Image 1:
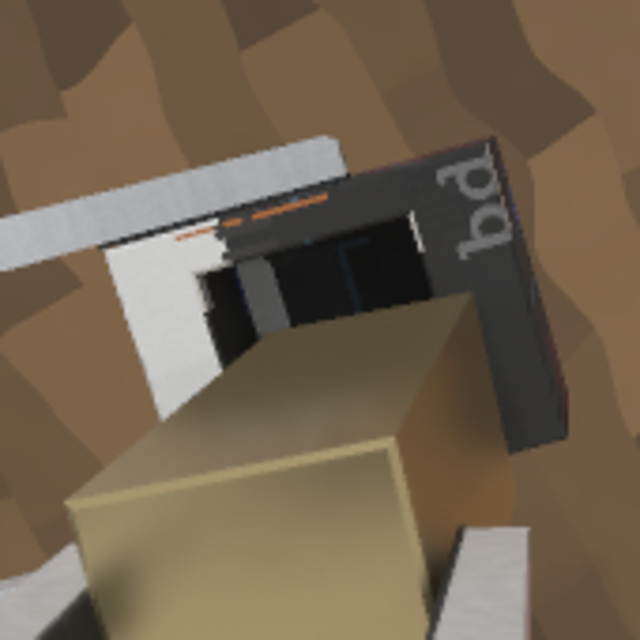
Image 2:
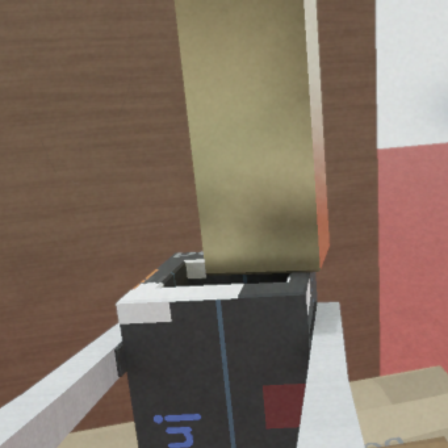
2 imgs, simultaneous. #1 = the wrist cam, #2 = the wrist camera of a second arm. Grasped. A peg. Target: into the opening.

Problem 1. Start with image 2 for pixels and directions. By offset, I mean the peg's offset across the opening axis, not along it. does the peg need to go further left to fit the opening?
yes
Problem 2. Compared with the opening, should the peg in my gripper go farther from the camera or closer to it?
It should go closer to the camera.
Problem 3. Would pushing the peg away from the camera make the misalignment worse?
Yes
